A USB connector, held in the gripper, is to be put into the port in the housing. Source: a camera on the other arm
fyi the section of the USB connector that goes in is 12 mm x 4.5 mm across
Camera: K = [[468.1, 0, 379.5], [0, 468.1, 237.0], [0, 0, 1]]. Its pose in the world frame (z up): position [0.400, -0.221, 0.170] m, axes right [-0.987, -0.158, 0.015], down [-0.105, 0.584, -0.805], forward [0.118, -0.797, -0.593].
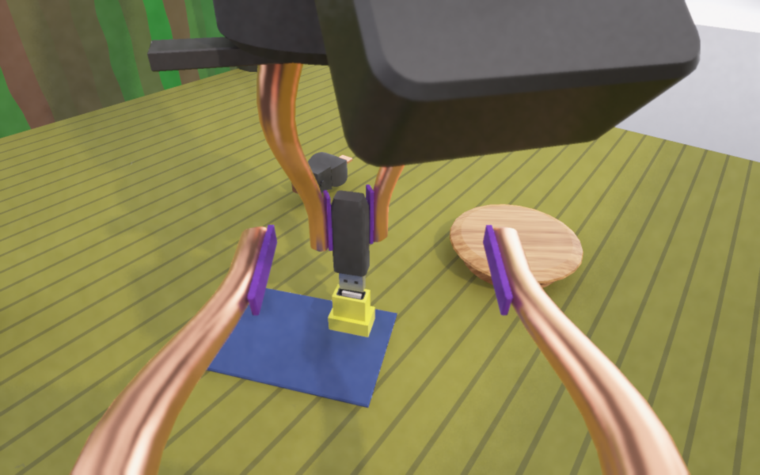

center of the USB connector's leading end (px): (352, 287)
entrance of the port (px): (351, 293)
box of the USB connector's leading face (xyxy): [339, 282, 365, 292]
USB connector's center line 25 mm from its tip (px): (350, 246)
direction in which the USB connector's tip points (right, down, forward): [-0.01, 0.81, 0.59]
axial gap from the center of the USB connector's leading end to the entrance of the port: 1.9 mm
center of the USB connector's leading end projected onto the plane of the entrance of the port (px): (352, 290)

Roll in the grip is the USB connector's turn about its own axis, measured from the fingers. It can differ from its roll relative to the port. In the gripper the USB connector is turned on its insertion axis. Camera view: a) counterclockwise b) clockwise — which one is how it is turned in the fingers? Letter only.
b

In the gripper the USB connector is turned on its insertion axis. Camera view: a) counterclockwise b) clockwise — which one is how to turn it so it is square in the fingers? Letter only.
a

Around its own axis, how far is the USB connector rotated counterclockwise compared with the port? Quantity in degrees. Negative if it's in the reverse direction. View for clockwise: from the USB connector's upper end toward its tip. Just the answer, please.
2

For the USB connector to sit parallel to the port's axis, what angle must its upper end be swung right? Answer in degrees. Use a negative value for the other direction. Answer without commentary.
1

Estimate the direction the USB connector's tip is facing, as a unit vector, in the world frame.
[-0.01, 0.01, -1.00]

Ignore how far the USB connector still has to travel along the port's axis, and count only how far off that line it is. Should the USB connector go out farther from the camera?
No

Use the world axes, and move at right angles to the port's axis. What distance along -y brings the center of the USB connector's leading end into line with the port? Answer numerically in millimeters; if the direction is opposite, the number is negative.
-2.1

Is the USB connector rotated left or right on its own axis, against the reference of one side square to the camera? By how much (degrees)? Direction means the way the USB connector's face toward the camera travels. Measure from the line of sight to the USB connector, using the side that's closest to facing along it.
17 degrees left

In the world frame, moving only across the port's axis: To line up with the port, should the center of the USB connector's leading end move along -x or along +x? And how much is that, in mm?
0.3 mm +x

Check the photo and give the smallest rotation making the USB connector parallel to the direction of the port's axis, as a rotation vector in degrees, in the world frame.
[0, -1, 0]

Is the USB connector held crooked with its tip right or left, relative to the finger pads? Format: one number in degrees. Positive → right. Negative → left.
1
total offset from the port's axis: 2.1 mm
